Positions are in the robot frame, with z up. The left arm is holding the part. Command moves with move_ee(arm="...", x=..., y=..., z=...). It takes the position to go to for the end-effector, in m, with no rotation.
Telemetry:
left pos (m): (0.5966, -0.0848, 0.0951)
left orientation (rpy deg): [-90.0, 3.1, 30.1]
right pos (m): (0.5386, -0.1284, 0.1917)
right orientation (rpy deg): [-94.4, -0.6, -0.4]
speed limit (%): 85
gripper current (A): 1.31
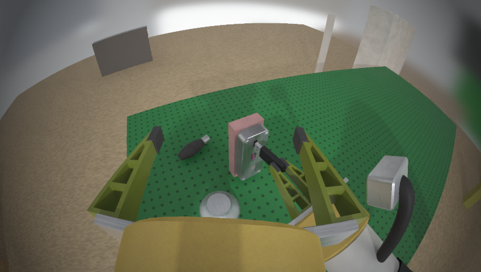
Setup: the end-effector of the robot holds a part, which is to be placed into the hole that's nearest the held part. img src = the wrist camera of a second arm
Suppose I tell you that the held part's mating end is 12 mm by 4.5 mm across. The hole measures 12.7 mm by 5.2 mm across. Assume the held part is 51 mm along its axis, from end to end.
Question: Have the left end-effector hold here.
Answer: move_ee(arm="left", x=0.5966, y=-0.0848, z=0.0951)
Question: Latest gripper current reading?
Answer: 1.31 A
